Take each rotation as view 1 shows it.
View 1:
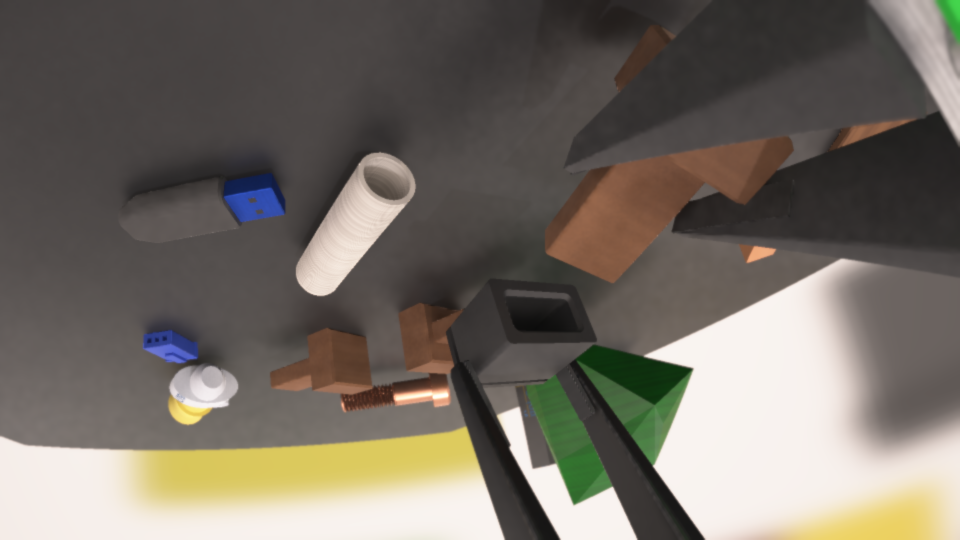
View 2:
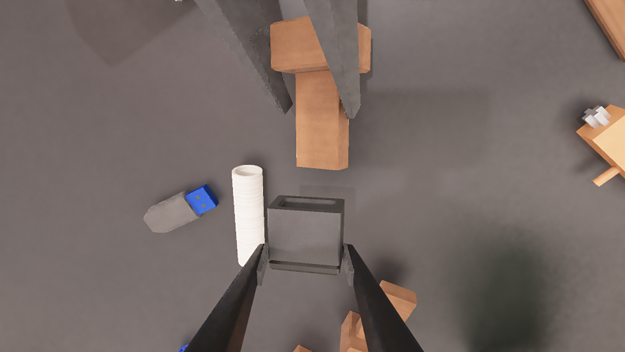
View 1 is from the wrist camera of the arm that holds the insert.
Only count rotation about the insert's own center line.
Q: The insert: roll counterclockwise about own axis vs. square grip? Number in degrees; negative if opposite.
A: -2.0
